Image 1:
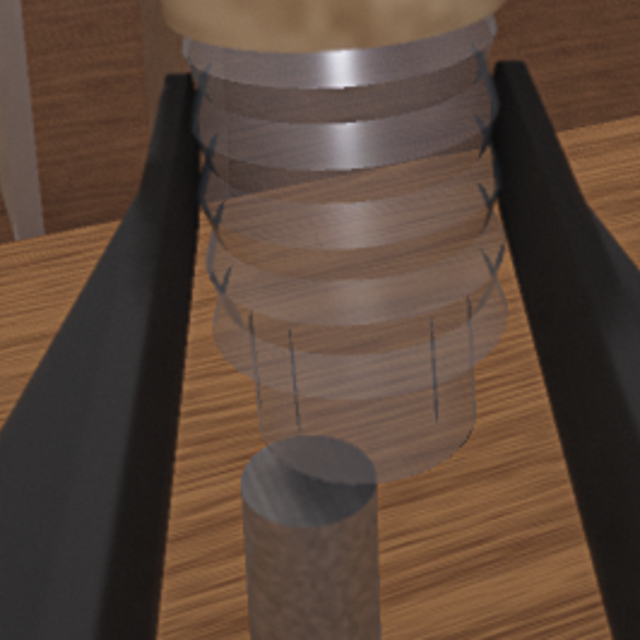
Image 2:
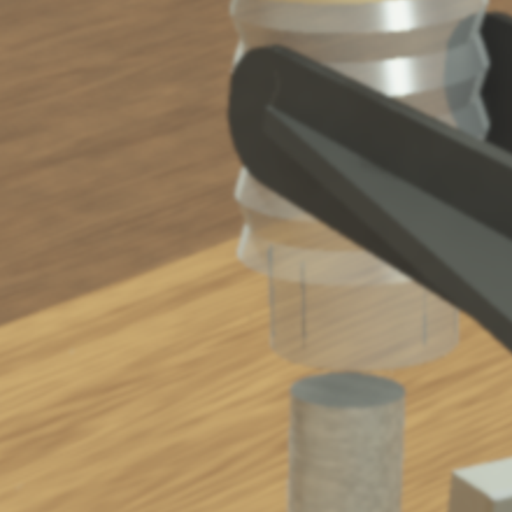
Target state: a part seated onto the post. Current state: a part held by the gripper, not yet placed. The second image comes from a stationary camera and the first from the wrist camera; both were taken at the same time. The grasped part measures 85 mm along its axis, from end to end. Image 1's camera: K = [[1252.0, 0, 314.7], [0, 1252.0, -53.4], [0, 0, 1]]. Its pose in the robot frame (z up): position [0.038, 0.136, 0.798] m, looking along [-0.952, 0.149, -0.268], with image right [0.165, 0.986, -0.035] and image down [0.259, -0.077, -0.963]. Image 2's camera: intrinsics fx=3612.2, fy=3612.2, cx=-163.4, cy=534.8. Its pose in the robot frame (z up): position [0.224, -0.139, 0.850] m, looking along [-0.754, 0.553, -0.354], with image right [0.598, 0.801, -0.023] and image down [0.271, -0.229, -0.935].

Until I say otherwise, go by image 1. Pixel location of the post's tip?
(308, 478)
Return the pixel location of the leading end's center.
(367, 413)
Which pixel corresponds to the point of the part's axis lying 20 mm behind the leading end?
(353, 237)
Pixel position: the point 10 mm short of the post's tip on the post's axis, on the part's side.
(305, 391)
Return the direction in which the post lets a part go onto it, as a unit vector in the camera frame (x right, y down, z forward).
[0.04, 0.96, 0.27]
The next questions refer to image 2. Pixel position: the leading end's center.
(364, 343)
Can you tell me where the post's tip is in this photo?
(347, 390)
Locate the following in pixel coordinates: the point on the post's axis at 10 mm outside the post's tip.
(350, 309)
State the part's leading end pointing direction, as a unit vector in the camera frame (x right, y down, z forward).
[0.07, 0.93, 0.35]
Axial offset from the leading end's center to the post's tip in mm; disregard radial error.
3.3 mm
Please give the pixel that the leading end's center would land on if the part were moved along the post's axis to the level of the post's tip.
(363, 369)
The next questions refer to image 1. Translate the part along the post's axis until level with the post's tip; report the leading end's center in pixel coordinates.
(367, 441)
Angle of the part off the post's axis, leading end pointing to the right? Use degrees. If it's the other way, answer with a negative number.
2.3
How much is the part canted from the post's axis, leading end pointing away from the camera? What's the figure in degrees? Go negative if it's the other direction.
-1.2
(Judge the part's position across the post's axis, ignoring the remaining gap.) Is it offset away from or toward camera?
Away
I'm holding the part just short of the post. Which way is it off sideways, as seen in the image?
Right.
